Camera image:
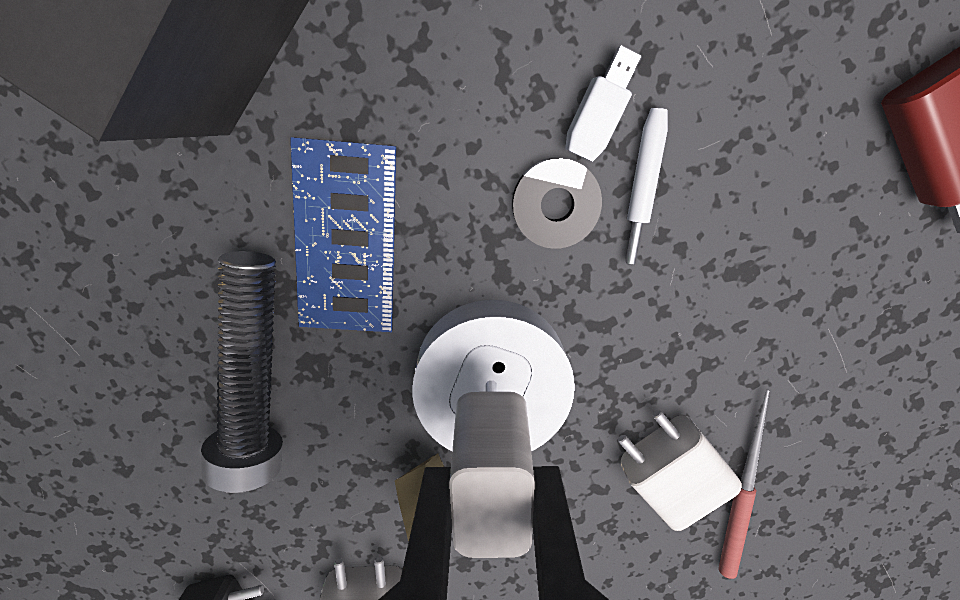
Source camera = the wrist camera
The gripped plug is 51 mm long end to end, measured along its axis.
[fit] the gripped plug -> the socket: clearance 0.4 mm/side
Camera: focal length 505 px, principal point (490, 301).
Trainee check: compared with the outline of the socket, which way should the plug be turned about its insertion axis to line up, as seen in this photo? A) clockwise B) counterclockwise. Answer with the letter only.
A

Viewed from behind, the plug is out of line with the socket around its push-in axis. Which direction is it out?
Counterclockwise

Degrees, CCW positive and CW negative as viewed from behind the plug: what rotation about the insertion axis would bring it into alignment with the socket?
-21°

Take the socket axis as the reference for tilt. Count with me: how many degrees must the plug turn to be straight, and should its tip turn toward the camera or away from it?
9 degrees, away from the camera.

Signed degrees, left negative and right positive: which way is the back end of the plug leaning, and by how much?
-3°
